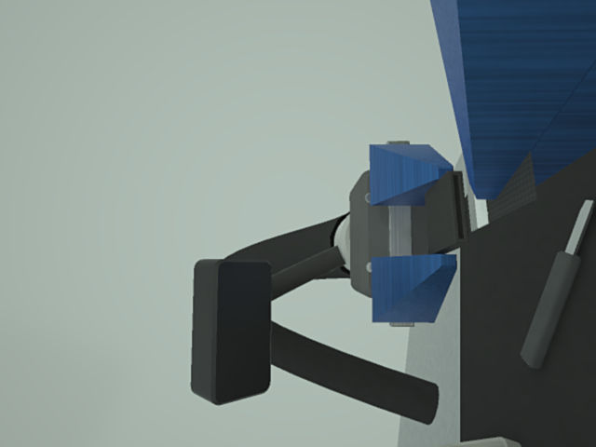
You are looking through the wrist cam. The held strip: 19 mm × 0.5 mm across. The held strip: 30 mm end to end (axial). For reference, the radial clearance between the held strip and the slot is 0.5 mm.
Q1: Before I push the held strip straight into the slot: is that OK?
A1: Yes. It's lined up and straight, so guide it straight in.
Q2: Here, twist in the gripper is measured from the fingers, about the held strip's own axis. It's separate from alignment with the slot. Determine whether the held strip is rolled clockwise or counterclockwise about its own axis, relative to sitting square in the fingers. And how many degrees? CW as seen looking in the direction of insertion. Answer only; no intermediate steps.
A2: 0°
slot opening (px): [458, 206]
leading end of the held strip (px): [468, 198]
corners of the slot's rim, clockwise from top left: [453, 174], [458, 174], [464, 238], [459, 238]
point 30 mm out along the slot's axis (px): [511, 169]
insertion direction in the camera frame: [0.03, 0.23, 0.97]
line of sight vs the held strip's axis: 28°
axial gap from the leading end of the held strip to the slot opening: 7.1 mm
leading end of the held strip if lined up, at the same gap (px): [468, 199]
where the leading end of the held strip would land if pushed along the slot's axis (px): [458, 205]
